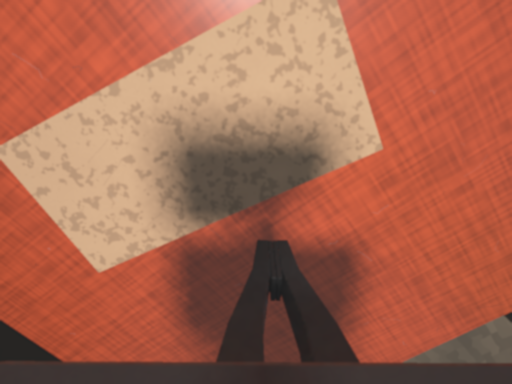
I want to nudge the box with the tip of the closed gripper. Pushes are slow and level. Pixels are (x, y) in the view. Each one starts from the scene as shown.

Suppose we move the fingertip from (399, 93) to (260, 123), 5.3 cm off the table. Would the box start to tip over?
No

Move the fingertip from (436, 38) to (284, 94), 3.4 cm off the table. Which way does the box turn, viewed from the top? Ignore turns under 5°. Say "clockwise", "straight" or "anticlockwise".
straight

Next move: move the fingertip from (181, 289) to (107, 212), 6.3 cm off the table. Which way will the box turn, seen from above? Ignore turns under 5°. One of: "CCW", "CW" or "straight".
CW
